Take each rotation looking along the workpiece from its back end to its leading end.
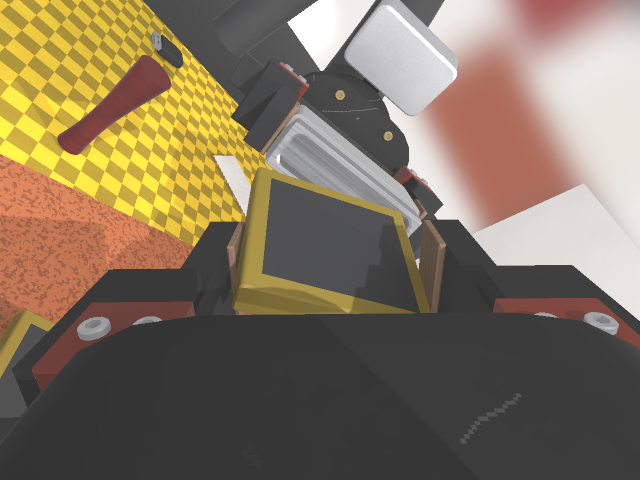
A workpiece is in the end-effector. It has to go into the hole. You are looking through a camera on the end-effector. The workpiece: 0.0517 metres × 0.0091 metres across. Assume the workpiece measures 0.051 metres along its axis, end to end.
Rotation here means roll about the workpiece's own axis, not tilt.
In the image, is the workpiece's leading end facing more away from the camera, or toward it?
away
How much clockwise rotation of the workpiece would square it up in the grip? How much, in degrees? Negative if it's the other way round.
-23
